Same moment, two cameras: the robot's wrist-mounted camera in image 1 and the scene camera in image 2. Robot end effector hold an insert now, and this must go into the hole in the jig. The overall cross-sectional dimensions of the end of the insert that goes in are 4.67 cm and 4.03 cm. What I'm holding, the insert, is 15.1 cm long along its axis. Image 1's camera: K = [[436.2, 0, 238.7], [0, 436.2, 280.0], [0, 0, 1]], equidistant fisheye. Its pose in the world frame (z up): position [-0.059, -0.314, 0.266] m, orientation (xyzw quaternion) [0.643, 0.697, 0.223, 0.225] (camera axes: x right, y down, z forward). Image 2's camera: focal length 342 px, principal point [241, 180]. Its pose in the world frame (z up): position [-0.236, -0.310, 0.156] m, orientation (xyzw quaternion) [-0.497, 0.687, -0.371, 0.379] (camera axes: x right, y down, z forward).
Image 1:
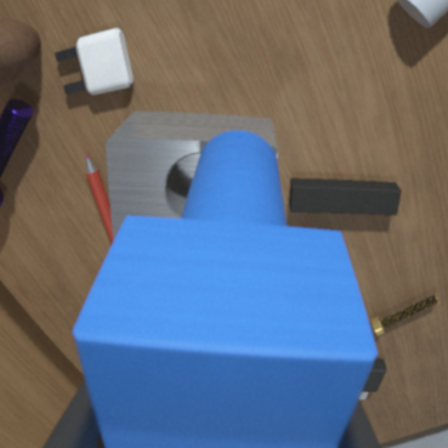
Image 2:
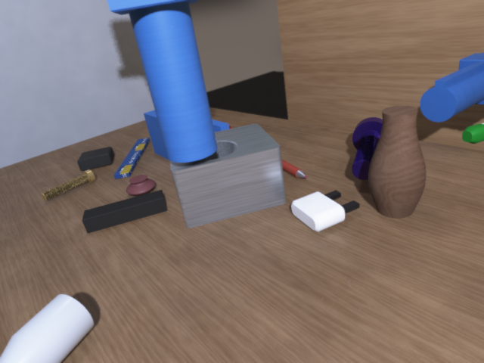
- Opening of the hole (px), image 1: [204, 191]
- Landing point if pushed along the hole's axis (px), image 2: [195, 161]
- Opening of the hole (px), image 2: [212, 149]
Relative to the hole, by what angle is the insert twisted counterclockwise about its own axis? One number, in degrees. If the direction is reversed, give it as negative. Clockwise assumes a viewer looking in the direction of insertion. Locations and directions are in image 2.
0
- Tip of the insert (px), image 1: [237, 168]
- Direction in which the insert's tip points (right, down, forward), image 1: [0.03, -0.60, 0.80]
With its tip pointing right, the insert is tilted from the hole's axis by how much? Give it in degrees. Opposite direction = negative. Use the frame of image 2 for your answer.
0
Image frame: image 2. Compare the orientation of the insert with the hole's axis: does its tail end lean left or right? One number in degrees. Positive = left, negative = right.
0
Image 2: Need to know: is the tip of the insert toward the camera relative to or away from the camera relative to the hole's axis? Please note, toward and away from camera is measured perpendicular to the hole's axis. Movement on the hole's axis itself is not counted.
Toward
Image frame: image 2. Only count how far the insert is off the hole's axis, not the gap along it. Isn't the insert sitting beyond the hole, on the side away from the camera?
No
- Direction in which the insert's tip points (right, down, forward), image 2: [0.15, 0.89, 0.44]
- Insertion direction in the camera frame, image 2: [0.15, 0.89, 0.44]
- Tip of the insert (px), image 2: [192, 152]
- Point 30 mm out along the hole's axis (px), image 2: [205, 116]
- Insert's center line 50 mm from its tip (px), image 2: [178, 89]
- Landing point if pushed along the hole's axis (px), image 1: [238, 162]
